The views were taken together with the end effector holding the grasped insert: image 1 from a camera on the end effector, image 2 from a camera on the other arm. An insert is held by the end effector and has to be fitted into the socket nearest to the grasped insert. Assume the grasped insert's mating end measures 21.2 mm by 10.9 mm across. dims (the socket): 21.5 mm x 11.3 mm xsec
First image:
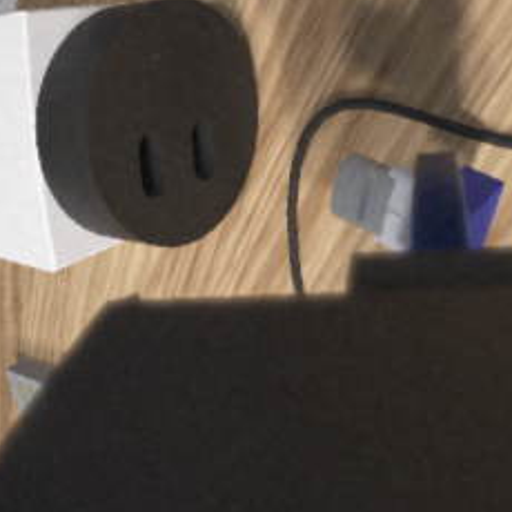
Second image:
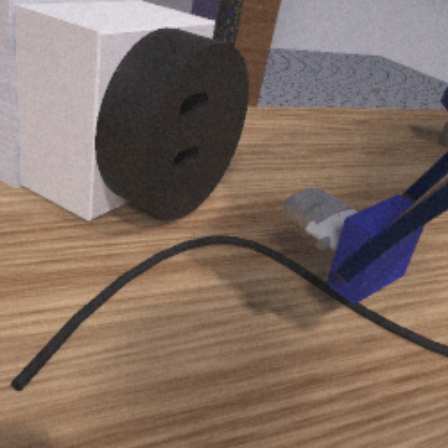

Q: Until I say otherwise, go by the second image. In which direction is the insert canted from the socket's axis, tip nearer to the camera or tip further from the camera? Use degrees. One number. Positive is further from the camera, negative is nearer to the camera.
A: 16.5
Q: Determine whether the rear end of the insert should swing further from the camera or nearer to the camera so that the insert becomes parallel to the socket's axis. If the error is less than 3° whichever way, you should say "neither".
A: further
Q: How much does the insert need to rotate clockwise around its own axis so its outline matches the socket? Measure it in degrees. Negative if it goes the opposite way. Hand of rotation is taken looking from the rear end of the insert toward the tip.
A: 6.3
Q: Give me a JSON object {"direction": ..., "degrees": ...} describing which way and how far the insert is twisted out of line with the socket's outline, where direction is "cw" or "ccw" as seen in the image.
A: {"direction": "ccw", "degrees": 6.3}
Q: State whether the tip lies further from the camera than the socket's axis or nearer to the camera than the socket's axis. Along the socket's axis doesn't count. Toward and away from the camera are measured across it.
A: nearer
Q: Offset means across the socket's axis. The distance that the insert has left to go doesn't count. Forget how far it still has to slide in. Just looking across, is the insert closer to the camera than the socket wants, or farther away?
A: closer
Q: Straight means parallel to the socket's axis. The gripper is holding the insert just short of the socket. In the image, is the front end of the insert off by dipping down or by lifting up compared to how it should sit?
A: up
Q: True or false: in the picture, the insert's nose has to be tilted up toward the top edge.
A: False
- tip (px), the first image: (342, 183)
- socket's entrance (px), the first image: (203, 149)
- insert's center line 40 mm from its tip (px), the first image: (463, 240)
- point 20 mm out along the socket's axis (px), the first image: (248, 152)
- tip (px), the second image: (300, 202)
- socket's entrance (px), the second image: (185, 160)
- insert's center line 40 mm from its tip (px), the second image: (385, 254)
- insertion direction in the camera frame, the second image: [-0.81, -0.42, 0.42]
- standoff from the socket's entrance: 59.0 mm
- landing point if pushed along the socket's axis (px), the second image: (179, 151)
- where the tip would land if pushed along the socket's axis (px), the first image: (194, 169)
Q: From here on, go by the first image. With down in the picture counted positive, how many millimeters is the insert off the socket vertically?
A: 7.1 mm
